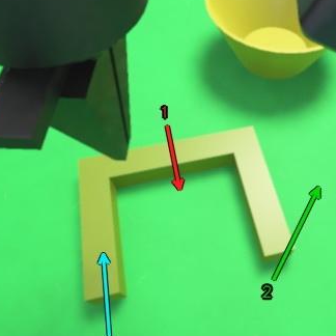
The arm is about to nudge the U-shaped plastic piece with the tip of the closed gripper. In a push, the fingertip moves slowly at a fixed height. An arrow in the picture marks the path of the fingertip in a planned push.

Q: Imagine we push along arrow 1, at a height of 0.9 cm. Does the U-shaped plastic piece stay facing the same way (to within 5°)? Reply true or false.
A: true
